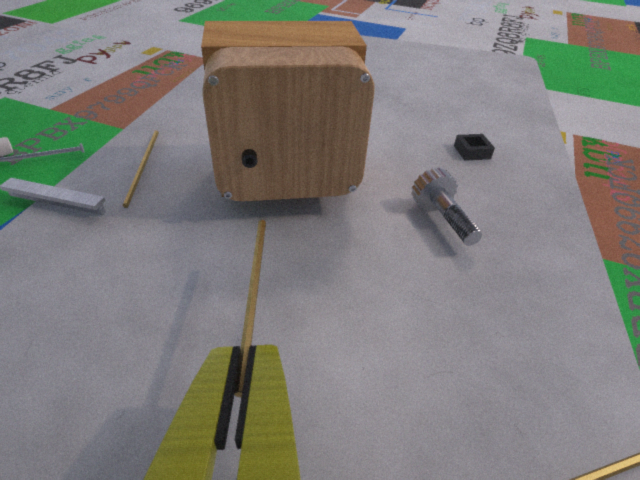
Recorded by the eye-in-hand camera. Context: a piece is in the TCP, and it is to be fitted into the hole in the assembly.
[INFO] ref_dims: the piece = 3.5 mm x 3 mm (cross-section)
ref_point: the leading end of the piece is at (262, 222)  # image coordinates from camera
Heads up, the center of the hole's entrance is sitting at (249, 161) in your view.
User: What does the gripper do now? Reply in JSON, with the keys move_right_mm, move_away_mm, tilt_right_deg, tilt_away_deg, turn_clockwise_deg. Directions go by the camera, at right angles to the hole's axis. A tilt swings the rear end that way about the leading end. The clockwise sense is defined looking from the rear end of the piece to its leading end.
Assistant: {"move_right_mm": -4.0, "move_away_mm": -9.4, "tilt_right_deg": 7, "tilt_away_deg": 3, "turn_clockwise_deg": 5}
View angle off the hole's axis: 32 deg
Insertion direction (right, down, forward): [-0.14, -0.67, 0.73]
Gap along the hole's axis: 3.38 cm
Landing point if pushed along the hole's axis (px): (259, 177)
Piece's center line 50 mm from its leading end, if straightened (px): (269, 315)
